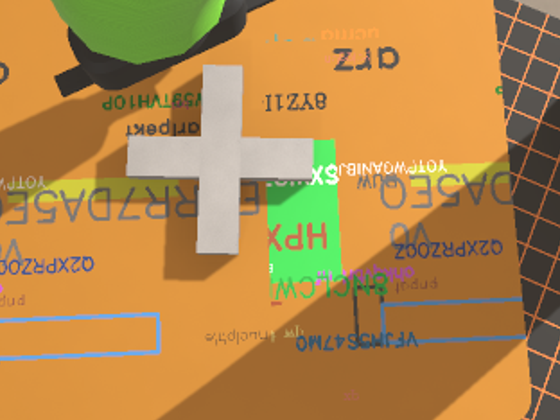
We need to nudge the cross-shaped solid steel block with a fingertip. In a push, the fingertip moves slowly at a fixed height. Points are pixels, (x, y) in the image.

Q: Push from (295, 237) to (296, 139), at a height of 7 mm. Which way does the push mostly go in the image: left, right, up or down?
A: up

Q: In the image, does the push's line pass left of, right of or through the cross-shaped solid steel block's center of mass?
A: Right of it

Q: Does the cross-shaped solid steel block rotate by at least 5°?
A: Yes
